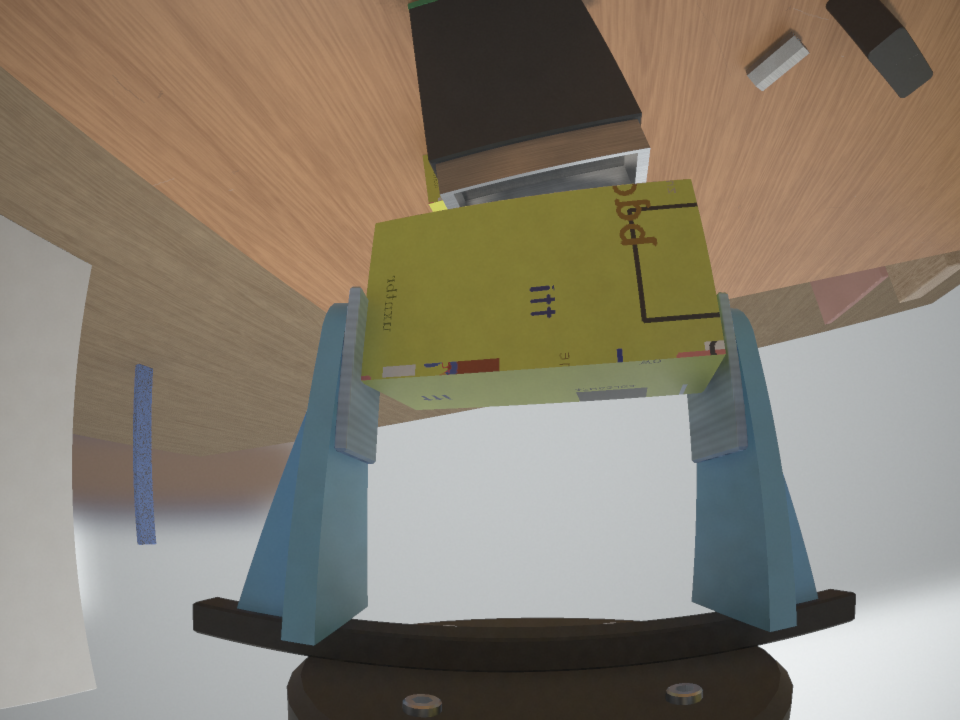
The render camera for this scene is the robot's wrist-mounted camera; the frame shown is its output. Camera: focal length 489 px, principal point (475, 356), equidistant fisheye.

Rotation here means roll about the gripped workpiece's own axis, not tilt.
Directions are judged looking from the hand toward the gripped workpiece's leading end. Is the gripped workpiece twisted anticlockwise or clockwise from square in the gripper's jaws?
Anticlockwise
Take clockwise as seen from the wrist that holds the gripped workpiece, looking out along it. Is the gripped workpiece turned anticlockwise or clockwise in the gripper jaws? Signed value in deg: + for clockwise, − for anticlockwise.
-15.7
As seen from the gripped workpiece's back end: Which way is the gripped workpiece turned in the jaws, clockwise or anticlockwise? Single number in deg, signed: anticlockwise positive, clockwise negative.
+15.7
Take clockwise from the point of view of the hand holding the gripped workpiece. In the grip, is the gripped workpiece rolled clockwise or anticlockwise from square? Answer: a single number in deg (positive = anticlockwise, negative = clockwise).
+15.7
